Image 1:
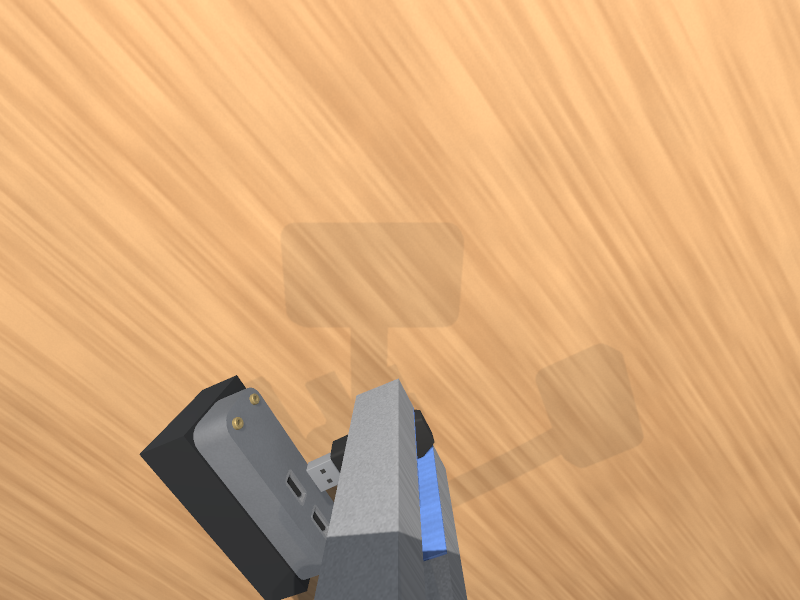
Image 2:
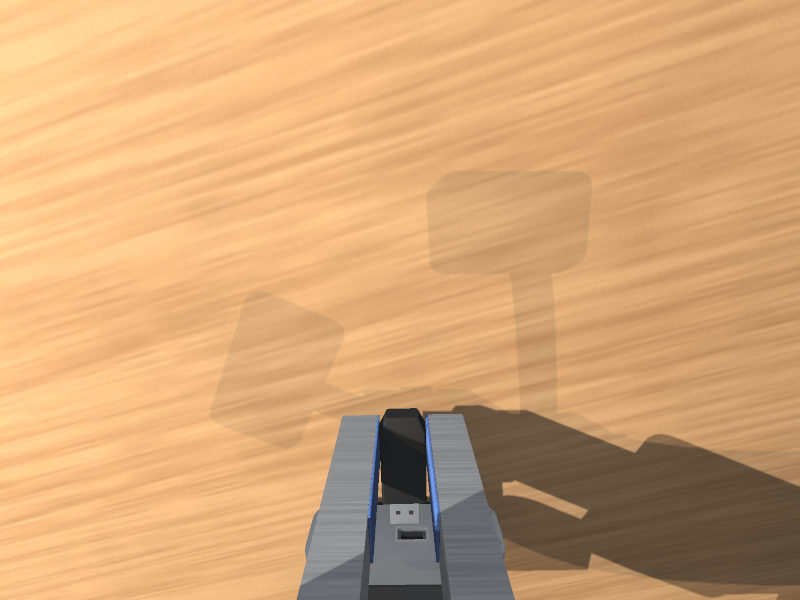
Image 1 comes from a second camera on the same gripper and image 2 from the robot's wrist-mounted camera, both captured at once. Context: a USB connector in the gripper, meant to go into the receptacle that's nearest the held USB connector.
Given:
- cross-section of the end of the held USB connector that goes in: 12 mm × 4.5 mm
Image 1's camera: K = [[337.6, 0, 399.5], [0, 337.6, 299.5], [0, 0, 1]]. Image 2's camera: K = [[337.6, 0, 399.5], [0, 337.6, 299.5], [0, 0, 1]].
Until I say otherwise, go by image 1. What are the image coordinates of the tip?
(314, 477)
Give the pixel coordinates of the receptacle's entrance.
(296, 487)
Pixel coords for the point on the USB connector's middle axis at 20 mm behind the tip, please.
(359, 456)
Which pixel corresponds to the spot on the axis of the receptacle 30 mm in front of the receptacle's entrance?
(362, 463)
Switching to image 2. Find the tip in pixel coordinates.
(405, 519)
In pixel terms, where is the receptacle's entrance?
(411, 533)
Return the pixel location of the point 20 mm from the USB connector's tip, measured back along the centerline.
(403, 478)
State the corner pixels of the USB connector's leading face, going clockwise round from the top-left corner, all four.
(390, 515), (419, 514), (419, 523), (390, 524)
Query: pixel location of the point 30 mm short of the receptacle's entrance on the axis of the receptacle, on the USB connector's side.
(411, 479)
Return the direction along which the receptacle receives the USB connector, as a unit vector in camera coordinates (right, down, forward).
[0.02, 0.95, 0.31]
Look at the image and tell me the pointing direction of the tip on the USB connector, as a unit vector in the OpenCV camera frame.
[0.03, 0.97, 0.23]
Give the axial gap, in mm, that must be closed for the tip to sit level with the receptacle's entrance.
10.5 mm
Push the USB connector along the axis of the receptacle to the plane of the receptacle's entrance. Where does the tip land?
(405, 537)
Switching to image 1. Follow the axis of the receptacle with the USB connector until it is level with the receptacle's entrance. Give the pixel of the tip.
(291, 486)
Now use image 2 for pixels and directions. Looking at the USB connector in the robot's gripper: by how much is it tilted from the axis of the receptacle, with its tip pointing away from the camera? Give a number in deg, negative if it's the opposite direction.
-5
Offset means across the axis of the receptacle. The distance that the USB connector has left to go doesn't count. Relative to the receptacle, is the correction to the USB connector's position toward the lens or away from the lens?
Away from the lens
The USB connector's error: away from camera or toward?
Toward the camera.
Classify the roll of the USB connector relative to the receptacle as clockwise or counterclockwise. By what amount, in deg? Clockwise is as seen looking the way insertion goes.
0°
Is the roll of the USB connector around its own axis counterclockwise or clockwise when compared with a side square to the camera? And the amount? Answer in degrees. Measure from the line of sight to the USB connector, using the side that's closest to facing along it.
0°
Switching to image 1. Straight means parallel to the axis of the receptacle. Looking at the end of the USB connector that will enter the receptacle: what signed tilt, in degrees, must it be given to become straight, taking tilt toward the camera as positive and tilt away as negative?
-3°
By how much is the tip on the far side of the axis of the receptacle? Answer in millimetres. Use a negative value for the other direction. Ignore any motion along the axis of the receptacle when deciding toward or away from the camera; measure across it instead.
-3.1
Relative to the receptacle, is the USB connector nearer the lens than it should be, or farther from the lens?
Nearer
